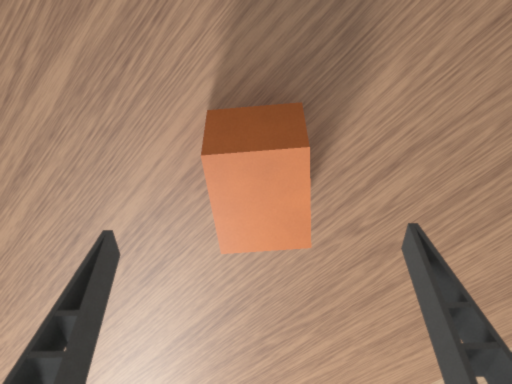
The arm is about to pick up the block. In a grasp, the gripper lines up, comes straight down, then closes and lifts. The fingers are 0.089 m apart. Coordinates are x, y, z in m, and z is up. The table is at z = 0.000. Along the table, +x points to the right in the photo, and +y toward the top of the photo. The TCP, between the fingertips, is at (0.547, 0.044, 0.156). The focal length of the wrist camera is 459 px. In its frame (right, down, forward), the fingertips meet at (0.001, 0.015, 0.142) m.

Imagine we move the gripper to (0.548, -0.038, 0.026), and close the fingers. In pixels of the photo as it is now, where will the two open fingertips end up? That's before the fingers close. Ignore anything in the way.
(187, 182) and (326, 178)

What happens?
It's held firmly, and lifts cleanly.

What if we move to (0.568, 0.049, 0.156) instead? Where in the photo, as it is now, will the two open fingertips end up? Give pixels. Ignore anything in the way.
(183, 230) and (477, 224)

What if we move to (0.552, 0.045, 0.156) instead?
(132, 241) and (420, 234)

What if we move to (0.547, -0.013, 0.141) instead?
(152, 309) and (365, 305)

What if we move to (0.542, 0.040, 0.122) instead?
(125, 182) and (363, 176)

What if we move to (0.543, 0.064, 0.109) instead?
(122, 108) and (369, 102)

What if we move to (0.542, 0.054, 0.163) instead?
(85, 236) and (398, 229)

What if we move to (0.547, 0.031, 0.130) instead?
(139, 214) and (378, 208)
